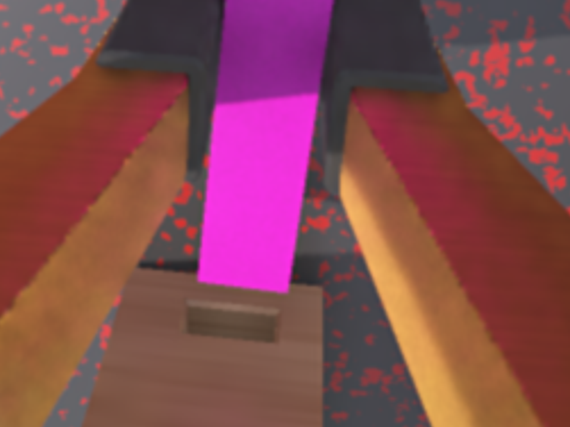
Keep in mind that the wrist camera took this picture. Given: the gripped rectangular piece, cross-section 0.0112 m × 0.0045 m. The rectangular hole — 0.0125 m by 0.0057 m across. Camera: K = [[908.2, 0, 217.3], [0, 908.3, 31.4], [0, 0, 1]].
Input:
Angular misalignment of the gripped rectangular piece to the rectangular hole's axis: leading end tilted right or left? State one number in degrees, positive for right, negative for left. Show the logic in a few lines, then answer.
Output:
Leading end at [243, 274]
30 mm back along its center line: [269, 69]
If it were straight, that would be at [258, 62]
The difference has a component of 12.1 px right
At about 8.78 px/mm, that's 12.1 / 8.78 = 1.4 mm
Its tail end leans asin(1.4 / 30) = 3° that way, so its leading end points left
Answer: -3
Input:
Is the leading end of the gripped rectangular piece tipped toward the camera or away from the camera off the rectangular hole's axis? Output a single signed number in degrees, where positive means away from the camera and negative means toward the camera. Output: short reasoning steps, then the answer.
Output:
If it were straight, the gripped rectangular piece would be seen about 52° from end-on
It's seen about 49° from end-on
Its tail end leans 52 - 49 = 3° toward the camera, so its leading end points away from the camera
Answer: 3
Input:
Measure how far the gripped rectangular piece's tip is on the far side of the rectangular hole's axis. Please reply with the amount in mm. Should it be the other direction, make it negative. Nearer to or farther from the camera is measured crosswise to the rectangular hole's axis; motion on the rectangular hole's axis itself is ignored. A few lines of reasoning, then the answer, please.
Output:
Leading end at [243, 274], rectangular hole at [230, 320]
Gap along the axis ≈ 11.7 mm
Pushed straight in, it lands at [238, 346]
Its miss has a component of 24.8 px toward the camera
Scale that way ≈ 5.16 px/mm
Offset = 24.8 / 5.16 = 4.8 mm
Answer: -4.8
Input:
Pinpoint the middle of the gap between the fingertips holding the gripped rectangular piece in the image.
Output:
[273, 30]
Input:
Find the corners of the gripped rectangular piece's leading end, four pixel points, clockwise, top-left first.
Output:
[201, 257], [287, 268], [287, 292], [198, 281]
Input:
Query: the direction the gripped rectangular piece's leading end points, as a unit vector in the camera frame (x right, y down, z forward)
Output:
[-0.09, 0.89, 0.44]
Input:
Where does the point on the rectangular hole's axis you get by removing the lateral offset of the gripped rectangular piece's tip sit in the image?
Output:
[234, 250]
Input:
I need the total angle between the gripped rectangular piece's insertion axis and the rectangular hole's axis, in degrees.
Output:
4°
